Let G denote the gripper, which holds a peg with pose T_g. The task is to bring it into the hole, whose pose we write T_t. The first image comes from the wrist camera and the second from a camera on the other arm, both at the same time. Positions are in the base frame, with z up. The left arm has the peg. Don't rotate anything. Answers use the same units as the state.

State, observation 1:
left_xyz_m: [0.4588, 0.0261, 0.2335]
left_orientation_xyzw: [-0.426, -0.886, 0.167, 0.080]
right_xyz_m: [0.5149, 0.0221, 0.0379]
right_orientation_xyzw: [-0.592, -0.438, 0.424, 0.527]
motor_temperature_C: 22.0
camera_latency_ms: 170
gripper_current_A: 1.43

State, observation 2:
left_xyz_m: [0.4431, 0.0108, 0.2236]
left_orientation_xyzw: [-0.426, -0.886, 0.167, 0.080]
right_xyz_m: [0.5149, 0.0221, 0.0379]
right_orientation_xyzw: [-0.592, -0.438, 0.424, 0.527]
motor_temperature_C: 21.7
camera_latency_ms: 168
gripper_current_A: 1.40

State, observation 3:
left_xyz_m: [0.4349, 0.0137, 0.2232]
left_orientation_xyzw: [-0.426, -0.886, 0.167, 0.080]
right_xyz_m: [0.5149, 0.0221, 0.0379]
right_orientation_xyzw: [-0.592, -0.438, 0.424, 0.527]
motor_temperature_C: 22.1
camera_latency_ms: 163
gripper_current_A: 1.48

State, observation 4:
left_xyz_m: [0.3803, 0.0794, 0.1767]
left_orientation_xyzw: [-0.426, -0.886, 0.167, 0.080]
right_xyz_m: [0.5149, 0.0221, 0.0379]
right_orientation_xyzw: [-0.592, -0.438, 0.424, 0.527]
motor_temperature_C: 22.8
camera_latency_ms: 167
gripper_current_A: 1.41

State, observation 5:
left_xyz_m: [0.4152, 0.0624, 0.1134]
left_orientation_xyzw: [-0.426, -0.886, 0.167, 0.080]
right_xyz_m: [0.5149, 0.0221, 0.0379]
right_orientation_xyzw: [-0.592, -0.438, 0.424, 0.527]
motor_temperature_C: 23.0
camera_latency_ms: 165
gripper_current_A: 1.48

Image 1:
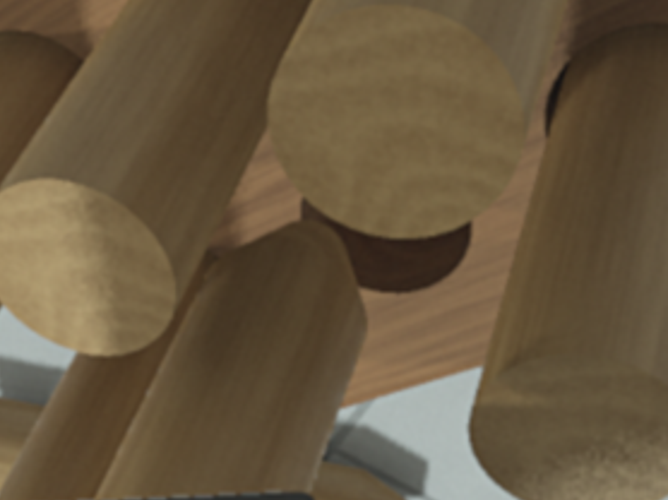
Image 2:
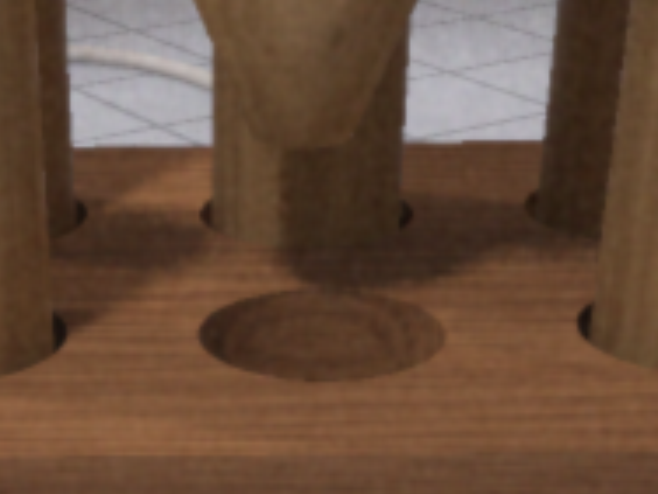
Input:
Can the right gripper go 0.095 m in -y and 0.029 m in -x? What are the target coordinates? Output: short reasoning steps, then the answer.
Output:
Now at [0.5149, 0.0221, 0.0379]
Move by [-0.0290, -0.0950, 0.0000]
x: 0.5149 - 0.0290 = 0.4859
y: 0.0221 - 0.0950 = -0.0729
z: 0.0379 + 0.0000 = 0.0379
Answer: [0.4859, -0.0729, 0.0379]
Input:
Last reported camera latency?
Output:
165 ms
